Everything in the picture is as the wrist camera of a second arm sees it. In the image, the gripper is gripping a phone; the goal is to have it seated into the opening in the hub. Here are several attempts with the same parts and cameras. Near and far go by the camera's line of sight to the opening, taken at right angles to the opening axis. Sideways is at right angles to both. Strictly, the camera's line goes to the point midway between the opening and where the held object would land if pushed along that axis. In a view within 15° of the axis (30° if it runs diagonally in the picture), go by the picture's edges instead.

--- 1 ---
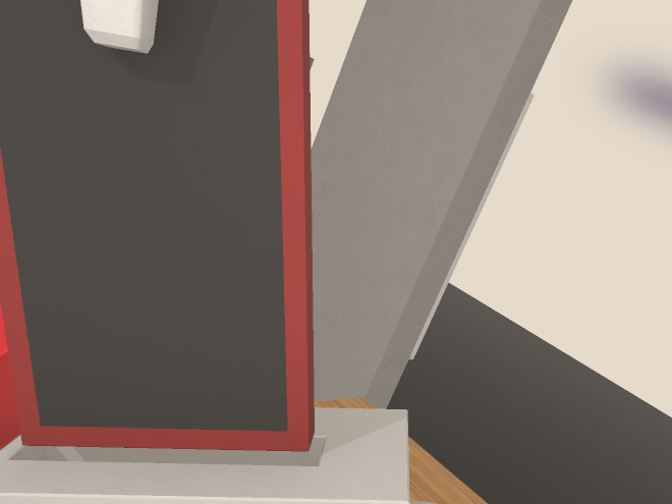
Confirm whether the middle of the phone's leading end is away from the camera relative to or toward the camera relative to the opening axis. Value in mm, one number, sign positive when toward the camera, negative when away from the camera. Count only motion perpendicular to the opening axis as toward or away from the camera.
0.0
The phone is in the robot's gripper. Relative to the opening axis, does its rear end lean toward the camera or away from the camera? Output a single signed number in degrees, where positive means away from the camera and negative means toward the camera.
0
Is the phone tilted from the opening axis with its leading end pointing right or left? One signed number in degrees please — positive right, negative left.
0
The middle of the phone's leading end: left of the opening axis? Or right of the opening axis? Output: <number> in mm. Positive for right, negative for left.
0.0
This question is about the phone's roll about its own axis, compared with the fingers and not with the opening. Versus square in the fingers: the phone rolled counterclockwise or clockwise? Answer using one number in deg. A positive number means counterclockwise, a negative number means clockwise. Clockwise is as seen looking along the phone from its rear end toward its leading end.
0
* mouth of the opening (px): (174, 446)
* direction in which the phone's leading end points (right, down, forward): [-0.03, 0.96, 0.26]

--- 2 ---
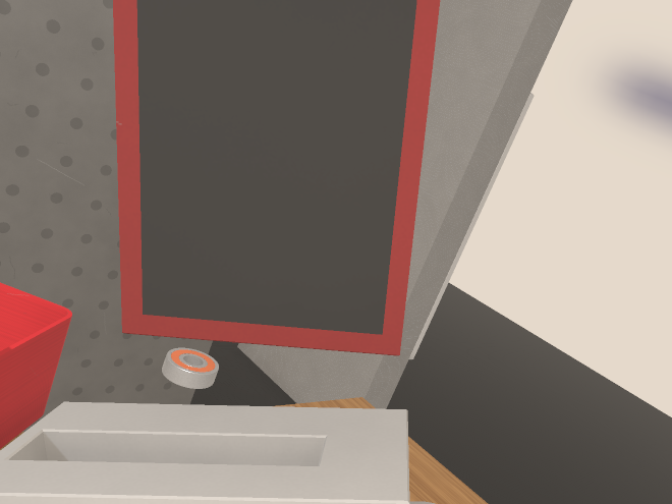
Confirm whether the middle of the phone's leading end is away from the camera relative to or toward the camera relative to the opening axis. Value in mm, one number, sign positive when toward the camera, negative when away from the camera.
-4.5
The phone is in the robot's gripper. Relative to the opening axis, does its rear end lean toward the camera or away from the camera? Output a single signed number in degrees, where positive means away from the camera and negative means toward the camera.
-3
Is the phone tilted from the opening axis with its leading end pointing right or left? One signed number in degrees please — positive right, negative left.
-4
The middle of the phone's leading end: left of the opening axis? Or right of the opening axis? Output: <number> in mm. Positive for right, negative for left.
+21.8
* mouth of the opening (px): (174, 446)
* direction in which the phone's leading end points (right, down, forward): [-0.11, 0.95, 0.29]

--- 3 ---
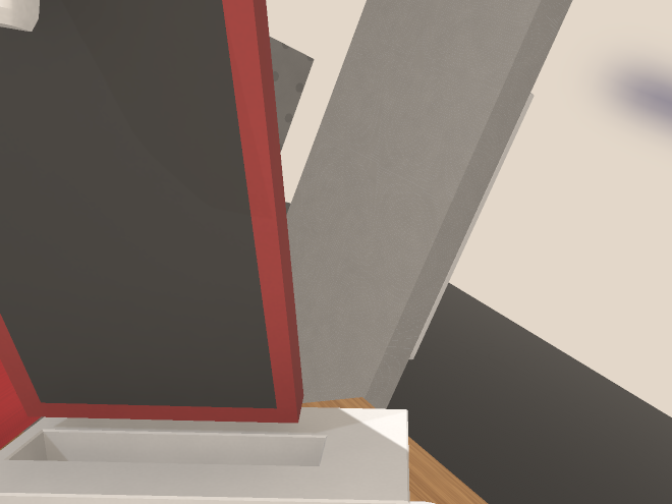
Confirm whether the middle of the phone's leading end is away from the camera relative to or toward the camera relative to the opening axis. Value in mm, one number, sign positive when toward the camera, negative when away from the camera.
-9.5
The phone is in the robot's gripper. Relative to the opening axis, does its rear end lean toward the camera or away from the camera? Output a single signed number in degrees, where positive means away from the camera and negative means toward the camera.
-19
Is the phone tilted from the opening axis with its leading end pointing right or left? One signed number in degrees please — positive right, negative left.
+8
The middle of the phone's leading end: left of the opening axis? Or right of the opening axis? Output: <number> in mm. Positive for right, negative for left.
-0.2
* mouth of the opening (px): (174, 446)
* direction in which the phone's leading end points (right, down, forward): [-0.03, 0.81, 0.59]

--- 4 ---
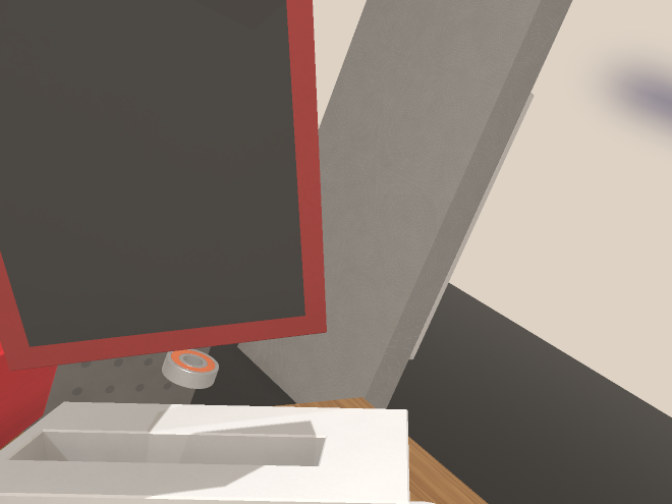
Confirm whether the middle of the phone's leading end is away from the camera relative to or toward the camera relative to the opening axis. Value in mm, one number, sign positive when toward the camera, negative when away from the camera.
+1.3
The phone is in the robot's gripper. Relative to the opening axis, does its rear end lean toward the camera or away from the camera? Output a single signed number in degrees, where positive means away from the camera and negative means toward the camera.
-11
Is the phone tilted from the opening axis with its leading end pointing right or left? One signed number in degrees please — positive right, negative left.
+5
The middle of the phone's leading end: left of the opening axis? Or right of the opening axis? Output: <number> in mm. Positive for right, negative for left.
+2.8
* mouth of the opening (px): (174, 446)
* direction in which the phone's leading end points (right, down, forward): [-0.02, 0.89, 0.45]

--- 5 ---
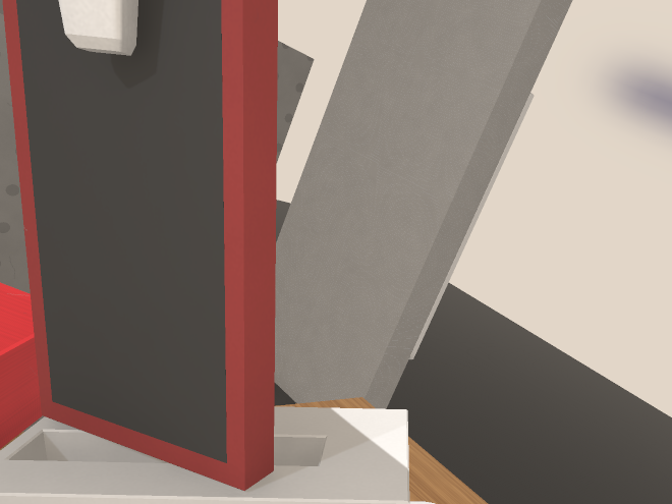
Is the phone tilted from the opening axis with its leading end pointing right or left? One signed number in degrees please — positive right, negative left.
-2
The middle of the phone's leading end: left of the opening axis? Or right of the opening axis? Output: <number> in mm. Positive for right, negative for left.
-5.0
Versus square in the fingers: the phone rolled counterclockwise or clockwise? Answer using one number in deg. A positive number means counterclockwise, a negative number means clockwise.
-27
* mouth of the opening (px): (174, 446)
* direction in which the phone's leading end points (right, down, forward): [-0.06, 0.97, 0.25]

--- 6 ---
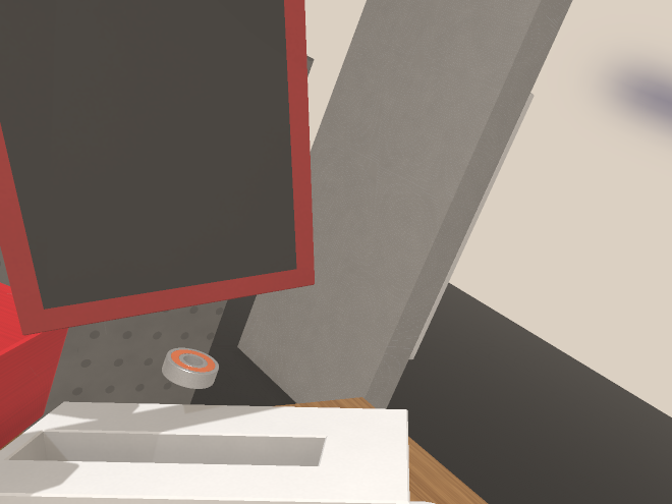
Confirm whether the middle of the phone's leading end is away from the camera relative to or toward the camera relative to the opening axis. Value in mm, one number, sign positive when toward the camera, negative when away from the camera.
-9.8
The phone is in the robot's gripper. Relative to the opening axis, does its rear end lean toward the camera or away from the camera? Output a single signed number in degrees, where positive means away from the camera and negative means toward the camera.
-8
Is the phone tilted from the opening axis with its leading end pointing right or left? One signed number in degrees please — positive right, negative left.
+3
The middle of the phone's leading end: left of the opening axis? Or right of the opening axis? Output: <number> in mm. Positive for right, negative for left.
+3.7
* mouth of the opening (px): (174, 446)
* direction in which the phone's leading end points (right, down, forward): [-0.03, 0.92, 0.40]

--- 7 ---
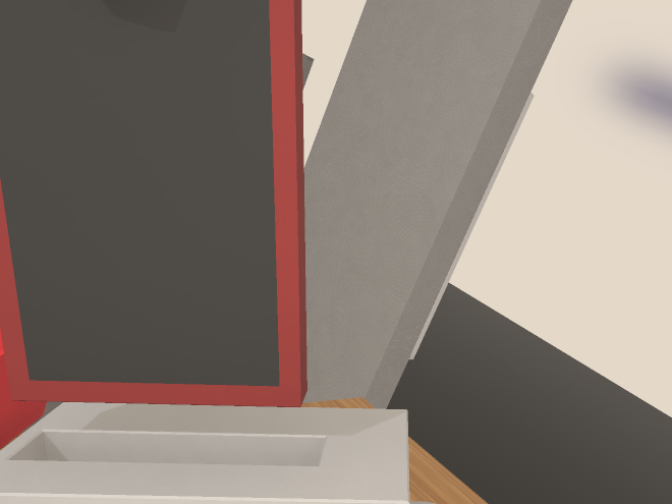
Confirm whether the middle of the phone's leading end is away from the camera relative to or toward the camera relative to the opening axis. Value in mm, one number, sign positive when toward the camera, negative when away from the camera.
-1.8
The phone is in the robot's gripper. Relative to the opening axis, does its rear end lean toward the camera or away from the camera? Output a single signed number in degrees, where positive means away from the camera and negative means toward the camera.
0
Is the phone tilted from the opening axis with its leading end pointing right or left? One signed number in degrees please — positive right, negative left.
0
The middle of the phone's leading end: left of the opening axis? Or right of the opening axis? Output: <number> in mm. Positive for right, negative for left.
-1.1
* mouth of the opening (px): (174, 446)
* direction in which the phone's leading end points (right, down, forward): [-0.03, 0.96, 0.26]

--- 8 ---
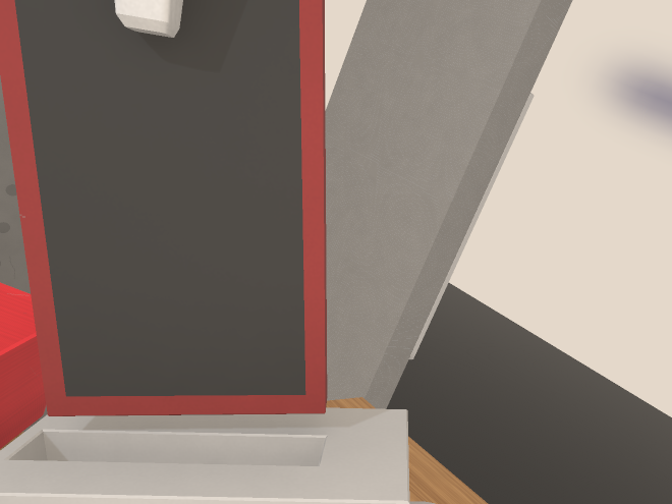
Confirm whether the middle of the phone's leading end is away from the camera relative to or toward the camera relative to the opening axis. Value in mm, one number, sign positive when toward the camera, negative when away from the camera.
-7.2
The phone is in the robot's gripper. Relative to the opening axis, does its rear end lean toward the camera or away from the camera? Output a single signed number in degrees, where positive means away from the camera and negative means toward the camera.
0
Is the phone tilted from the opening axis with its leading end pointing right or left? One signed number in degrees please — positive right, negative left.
0
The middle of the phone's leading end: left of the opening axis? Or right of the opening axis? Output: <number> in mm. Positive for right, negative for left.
+5.0
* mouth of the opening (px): (174, 446)
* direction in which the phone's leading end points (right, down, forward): [-0.03, 0.96, 0.26]
